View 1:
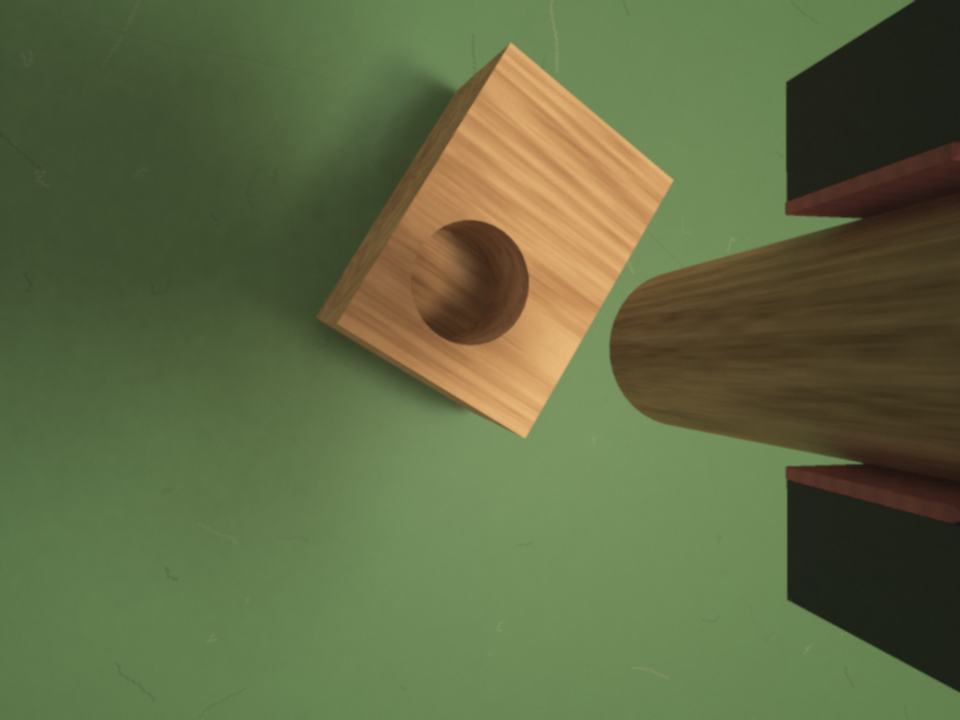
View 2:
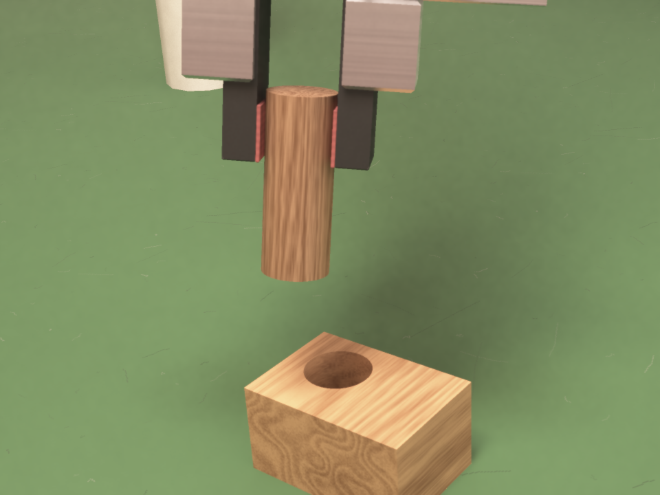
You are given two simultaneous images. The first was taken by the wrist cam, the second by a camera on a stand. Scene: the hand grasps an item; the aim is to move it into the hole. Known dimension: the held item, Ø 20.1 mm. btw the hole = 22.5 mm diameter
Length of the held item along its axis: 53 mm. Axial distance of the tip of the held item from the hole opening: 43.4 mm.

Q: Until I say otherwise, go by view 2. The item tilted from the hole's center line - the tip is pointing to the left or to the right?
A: left

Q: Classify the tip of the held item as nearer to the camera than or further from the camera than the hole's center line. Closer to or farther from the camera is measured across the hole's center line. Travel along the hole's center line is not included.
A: nearer

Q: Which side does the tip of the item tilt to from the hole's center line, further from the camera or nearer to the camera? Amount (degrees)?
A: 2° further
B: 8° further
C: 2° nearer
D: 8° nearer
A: D

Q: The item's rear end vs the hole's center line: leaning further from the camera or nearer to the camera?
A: further

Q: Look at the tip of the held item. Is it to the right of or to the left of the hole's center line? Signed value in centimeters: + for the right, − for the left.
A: -1.09
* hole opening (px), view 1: (471, 283)
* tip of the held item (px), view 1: (682, 348)
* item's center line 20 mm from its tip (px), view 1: (776, 345)
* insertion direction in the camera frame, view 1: [-0.34, -0.09, 0.94]
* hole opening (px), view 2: (338, 369)
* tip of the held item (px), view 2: (295, 270)
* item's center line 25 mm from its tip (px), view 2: (298, 188)
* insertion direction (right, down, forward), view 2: [0.06, 0.90, 0.43]
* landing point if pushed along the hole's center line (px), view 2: (305, 393)
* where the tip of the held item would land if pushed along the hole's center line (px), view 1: (542, 331)

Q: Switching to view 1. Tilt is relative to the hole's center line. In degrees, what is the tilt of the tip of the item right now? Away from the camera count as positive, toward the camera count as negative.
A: +9°

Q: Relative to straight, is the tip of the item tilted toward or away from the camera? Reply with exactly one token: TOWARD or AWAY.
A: AWAY
